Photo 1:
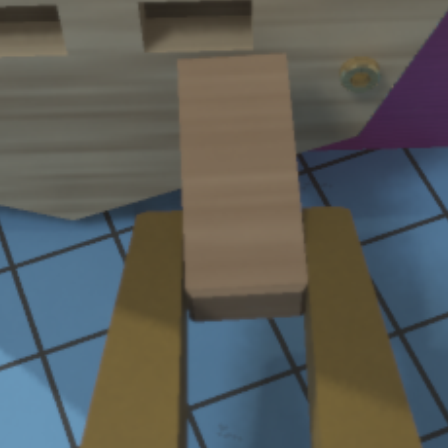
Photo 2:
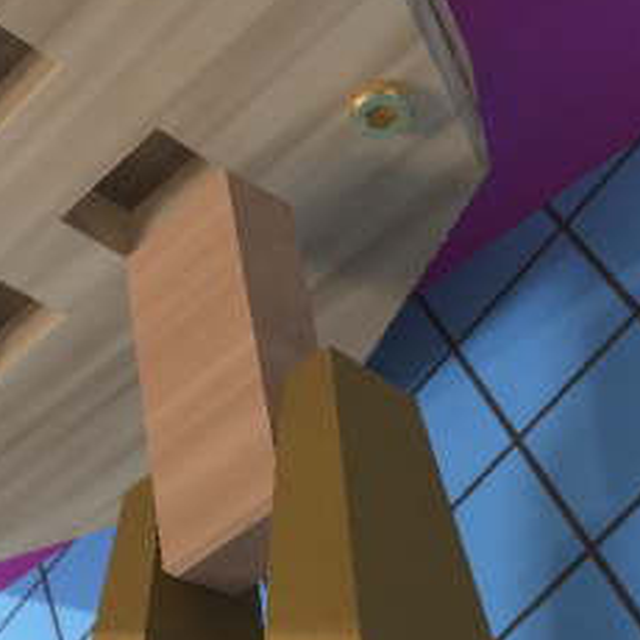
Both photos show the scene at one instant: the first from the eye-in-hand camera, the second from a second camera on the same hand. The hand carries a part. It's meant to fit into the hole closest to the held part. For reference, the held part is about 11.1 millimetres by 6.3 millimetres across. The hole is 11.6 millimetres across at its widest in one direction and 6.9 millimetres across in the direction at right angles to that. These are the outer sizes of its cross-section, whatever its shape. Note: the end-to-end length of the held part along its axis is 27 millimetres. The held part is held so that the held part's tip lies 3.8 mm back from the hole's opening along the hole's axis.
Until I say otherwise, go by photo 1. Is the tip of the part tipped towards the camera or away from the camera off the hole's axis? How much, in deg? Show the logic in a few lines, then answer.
If it were straight, the part would be seen about 45° from end-on
It's seen about 51° from end-on
Its tail end leans 51 - 45 = 6° away from the camera, so its tip points towards the camera
Answer: towards, 6 deg
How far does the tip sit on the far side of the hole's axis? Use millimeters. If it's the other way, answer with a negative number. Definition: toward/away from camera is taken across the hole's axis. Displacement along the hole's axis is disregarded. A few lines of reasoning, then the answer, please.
Photo 1: tip at x=232, y=72, hole at x=196, y=26
Photo 2: tip at x=205, y=226, hole at x=143, y=197
Let g be the gap along the axis, d the offset away from photo 1's camera, and s the offset to the right in photo 1
s ≈ 3.6 mm
In photo 1 it looks 4.6 mm out along the axis: 0.68 g + 0.74 d - 0.02 s = 4.6
In photo 2 it looks 4.5 mm across the axis (right is positive): 0.76 d + 0.65 s = 4.5
Solving: g = 3.8 mm, d = 2.8 mm
Answer: 2.8
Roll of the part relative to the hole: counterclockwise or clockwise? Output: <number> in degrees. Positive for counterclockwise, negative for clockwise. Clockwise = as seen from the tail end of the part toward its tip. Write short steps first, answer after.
Across its tip, its midline runs from x=184, y=75 to x=279, y=69
Matched to the hole, that would run from x=184, y=75 to x=279, y=69
So it's rolled about 0°
Answer: 0
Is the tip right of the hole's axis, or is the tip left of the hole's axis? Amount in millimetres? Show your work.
Tip at x=232, y=72, hole at x=196, y=26
Gap along the axis ≈ 3.8 mm
Pushed straight in, it lands at x=231, y=46
Its miss has a component of 34.5 px right
Scale that way ≈ 9.51 px/mm
Offset = 34.5 / 9.51 = 3.6 mm
Answer: right, 3.6 mm
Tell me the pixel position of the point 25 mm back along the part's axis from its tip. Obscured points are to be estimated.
x=246, y=284
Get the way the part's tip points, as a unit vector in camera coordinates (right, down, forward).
[-0.05, -0.90, 0.44]
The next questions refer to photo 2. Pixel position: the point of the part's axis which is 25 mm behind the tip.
x=253, y=519
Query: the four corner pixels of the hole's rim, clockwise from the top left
x=58, y=219, x=157, y=127, x=230, y=174, x=130, y=261
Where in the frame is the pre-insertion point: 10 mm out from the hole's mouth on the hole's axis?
x=143, y=299
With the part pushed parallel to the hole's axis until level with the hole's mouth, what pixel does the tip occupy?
x=204, y=189
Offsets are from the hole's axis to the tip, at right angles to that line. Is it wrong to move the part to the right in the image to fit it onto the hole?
Yes
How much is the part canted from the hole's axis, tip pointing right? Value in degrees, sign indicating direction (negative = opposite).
-6
